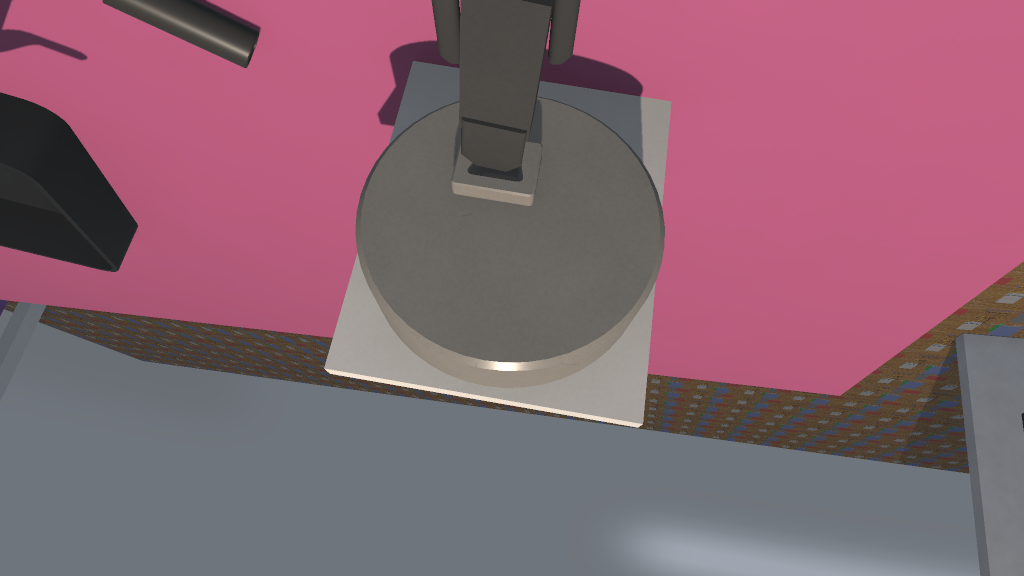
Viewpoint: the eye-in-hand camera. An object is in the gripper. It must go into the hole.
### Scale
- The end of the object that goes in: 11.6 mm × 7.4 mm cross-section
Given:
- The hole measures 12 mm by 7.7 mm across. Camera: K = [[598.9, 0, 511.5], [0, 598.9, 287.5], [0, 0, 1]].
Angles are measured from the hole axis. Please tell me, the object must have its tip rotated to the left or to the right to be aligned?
To the right.
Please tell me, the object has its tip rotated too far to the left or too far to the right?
Too far to the left.
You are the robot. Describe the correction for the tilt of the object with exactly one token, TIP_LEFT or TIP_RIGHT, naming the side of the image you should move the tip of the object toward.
TIP_RIGHT
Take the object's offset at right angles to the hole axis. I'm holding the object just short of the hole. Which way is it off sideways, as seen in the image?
Left.
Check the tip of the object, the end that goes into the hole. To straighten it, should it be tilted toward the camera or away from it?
Away from it
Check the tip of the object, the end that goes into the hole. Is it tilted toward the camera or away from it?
Toward the camera
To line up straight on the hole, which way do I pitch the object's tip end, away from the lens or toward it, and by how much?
Away from the lens, 3°
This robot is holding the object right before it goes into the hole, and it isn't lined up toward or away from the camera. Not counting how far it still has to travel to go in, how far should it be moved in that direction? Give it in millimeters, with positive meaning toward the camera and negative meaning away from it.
-6 mm
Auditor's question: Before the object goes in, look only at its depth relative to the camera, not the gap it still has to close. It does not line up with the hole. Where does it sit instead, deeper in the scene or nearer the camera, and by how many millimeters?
Nearer the camera, 6 mm
